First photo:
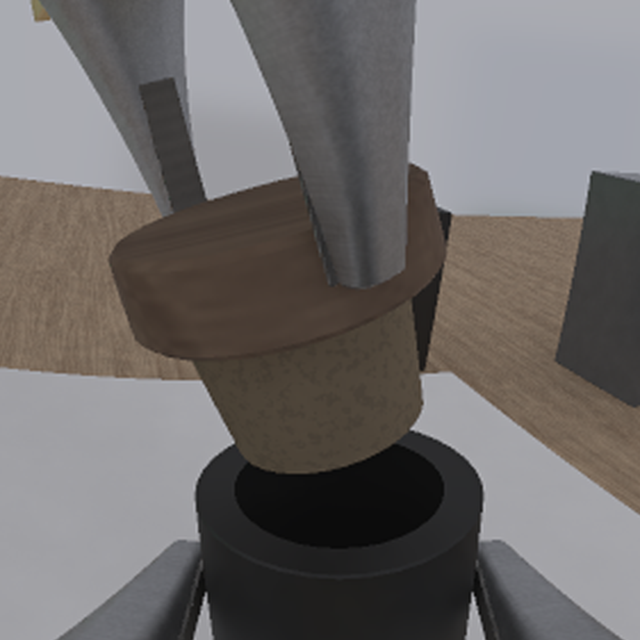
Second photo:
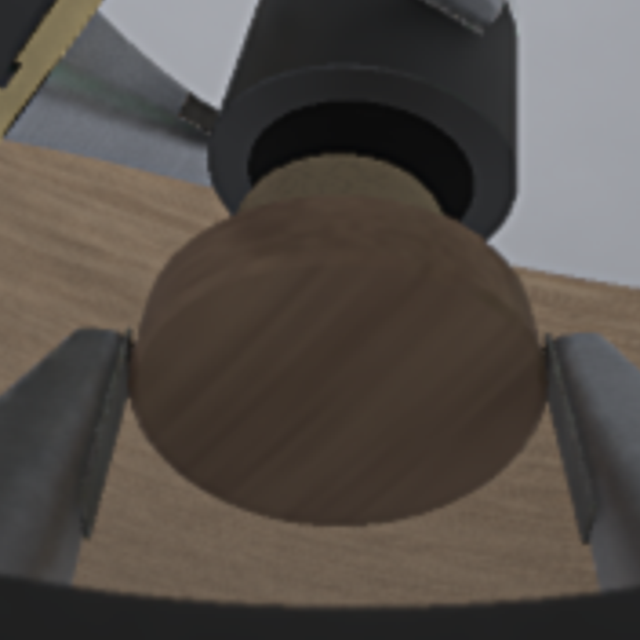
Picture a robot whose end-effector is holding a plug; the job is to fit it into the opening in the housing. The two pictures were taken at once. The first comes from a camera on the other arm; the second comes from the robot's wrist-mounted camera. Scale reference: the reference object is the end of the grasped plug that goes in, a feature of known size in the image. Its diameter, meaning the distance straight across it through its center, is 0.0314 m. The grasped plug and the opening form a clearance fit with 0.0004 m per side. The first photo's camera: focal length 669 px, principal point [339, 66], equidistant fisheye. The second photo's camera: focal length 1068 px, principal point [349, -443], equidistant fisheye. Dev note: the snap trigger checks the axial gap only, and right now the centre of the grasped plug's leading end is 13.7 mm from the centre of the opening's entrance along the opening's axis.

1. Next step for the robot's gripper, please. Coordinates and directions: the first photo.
Tilt the plug's rear end 15 degrees right, pivoting on its leading end. Shift the plug 0.14 cm right and 0.22 cm farther from the camera. Then slide it straight in.
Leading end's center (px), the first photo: [329, 418]
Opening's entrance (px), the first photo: [339, 485]
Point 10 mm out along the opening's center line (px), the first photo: [339, 432]
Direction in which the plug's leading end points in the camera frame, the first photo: [0.25, 0.97, 0.00]
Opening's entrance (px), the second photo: [360, 182]
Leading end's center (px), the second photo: [339, 240]
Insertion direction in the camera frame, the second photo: [0.13, -0.21, 0.97]
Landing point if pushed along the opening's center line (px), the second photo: [352, 170]
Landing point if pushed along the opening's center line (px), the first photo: [330, 492]
